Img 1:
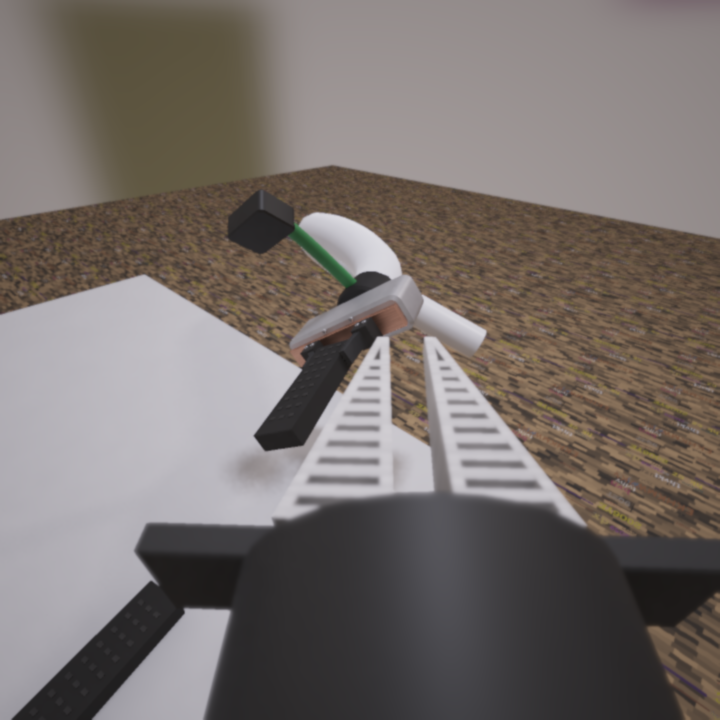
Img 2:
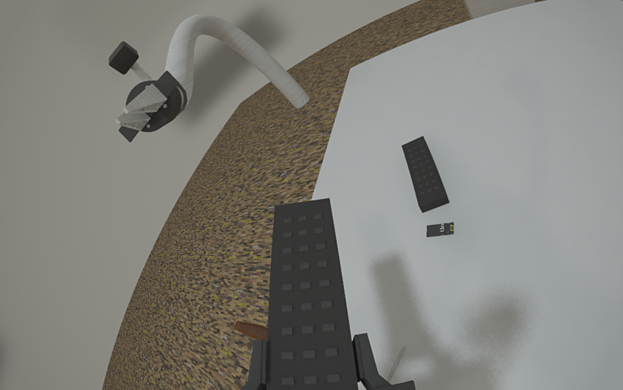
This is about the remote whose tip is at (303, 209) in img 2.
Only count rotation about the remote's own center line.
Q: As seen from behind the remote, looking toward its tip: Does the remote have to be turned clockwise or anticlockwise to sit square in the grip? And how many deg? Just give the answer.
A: 6° clockwise
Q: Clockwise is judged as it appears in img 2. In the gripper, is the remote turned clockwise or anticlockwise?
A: Anticlockwise
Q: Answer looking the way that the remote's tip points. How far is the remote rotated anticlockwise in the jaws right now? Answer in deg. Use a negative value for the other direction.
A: 6
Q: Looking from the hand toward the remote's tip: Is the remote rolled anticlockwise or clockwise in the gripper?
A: Anticlockwise
